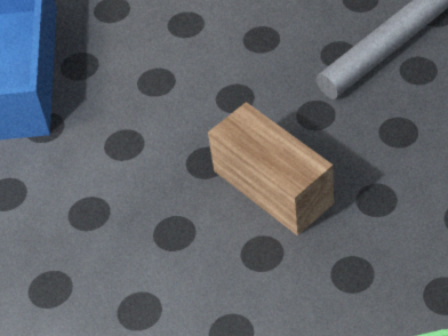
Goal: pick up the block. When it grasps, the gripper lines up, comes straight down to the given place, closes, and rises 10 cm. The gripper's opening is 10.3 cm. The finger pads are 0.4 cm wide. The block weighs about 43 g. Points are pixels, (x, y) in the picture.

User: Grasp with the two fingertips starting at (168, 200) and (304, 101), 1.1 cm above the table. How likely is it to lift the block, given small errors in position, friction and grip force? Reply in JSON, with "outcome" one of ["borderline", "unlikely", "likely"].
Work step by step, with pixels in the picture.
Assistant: Way in: clear.
The fingers overlap it by 2.5 cm from their tips.
Width at the pads: 2.9 cm
Once gripped, the pads press on it head-on.
Weight: about 43 g
Center of mass: (271, 168), 2.8 cm horizontally from the middle of where it's gripped
The pads can hold that.
Answer: {"outcome": "likely"}
